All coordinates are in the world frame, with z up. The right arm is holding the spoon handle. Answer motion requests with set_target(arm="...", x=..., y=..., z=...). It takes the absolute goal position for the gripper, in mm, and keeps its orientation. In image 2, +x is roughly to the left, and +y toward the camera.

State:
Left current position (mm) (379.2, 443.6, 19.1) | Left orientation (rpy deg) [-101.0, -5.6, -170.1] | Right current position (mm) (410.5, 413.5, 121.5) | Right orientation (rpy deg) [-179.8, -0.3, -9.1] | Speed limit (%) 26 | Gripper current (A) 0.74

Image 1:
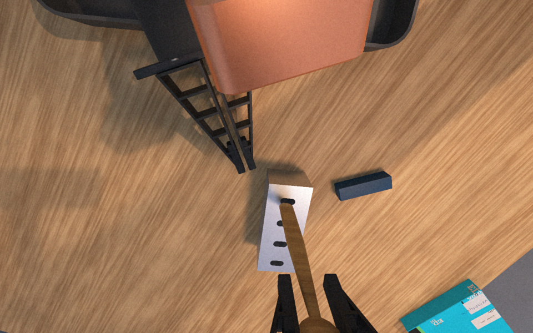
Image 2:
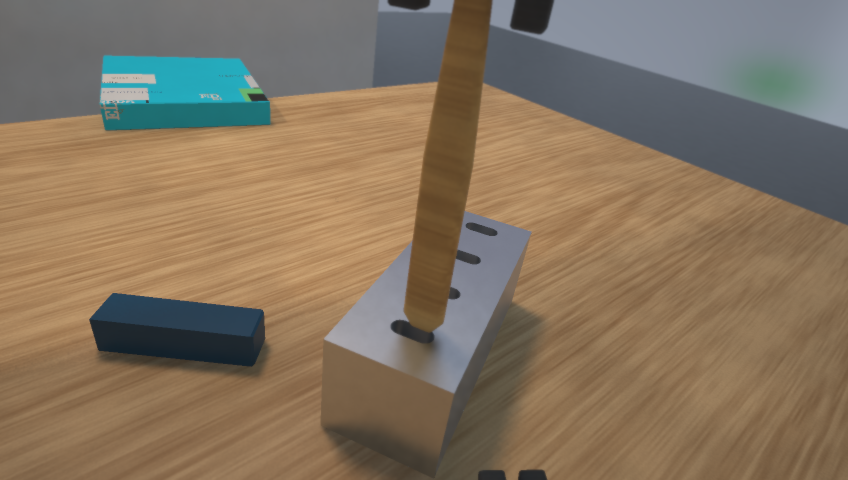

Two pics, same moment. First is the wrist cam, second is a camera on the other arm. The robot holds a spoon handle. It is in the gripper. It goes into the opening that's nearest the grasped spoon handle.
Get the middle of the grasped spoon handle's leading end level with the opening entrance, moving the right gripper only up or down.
set_target(arm="right", x=410.5, y=413.5, z=120.7)

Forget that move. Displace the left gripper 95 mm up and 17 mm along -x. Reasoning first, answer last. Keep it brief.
Now at (379.2, 443.6, 19.1)
Move by (-17.0, 0.0, 95.0)
x: 379.2 - 17.0 = 362.2
y: 443.6 + 0.0 = 443.6
z: 19.1 + 95.0 = 114.1
Final answer: set_target(arm="left", x=362.2, y=443.6, z=114.1)
